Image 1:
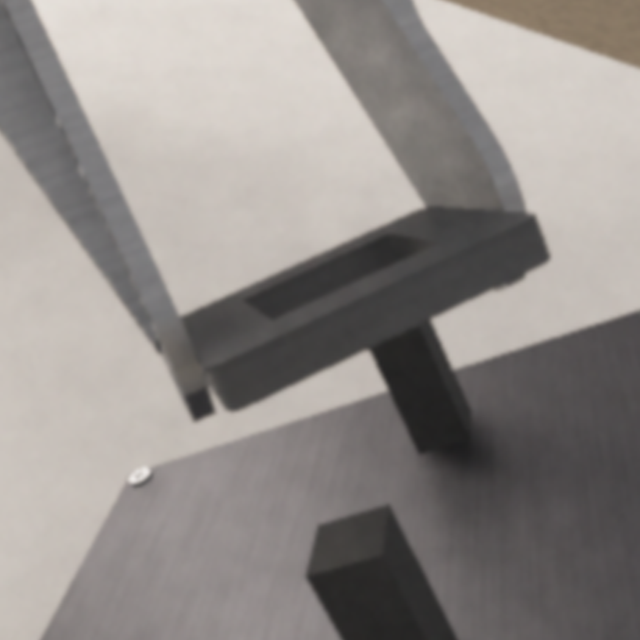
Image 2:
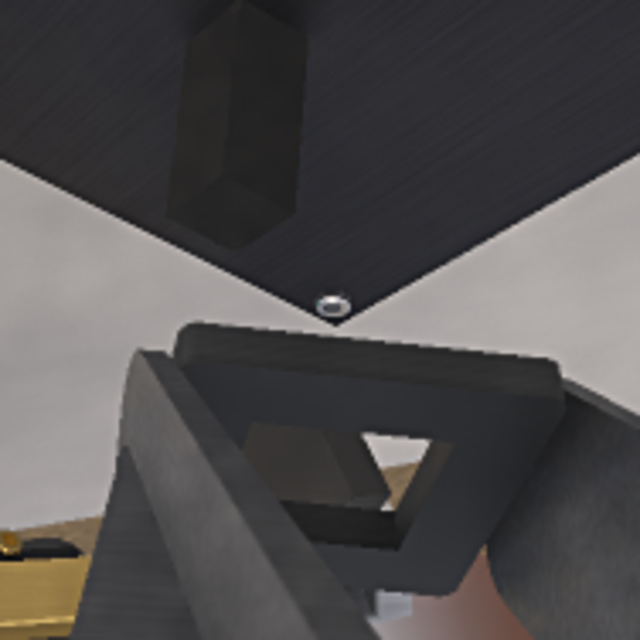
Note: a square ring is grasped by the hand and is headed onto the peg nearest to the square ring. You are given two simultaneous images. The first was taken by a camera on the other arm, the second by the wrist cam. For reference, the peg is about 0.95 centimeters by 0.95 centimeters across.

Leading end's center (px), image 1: [353, 313]
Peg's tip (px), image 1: [348, 539]
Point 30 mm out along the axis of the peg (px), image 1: [232, 323]
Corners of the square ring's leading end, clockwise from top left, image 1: [187, 356], [439, 240], [558, 259], [229, 417]
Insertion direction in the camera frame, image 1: [0.37, 0.83, 0.42]
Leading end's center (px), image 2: [326, 449]
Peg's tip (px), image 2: [229, 215]
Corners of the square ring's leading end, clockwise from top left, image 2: [181, 318], [565, 357], [447, 559], [124, 526]
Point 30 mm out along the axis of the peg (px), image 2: [203, 469]
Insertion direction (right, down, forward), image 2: [0.16, -0.87, 0.46]
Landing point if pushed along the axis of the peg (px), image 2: [338, 240]
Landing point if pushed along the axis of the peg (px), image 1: [438, 491]

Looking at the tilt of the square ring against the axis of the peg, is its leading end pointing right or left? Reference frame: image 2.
Left

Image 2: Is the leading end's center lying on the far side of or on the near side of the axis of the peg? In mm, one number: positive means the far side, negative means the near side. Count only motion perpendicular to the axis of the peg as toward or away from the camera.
3.3

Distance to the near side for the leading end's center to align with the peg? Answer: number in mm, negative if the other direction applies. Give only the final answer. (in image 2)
3.3

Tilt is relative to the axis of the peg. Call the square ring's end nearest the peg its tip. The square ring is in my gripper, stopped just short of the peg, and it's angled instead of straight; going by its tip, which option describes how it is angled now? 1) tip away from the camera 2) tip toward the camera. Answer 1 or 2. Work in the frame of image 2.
1

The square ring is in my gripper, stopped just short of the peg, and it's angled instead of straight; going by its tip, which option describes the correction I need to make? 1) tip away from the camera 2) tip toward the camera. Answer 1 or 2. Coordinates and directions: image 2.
2

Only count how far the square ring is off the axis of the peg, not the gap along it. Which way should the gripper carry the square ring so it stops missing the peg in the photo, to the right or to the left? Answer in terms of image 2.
It should carry it to the left.

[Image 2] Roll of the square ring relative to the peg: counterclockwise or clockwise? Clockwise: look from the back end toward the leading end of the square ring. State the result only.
Counterclockwise

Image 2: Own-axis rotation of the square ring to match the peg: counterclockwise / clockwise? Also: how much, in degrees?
Clockwise, 28°

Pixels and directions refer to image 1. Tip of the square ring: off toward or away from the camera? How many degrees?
Toward, 9°
